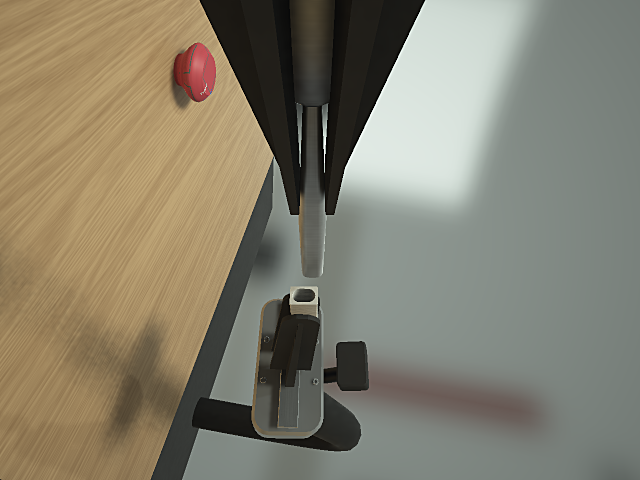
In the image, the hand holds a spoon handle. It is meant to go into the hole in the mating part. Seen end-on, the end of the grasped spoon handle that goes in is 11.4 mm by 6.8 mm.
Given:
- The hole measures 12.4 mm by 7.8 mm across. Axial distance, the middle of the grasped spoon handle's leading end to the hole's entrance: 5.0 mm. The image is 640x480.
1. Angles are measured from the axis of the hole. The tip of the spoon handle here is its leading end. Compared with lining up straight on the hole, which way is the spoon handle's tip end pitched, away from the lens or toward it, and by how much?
Away from the lens, 4°
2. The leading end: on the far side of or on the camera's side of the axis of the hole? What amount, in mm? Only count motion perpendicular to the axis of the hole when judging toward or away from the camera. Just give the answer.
10 mm to the far side
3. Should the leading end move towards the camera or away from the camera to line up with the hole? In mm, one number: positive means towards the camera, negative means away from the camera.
10
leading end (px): (312, 274)
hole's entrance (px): (303, 295)
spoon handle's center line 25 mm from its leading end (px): (312, 254)
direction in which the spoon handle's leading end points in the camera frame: [-0.02, 0.46, 0.89]
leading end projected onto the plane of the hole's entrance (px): (312, 278)
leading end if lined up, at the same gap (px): (303, 291)
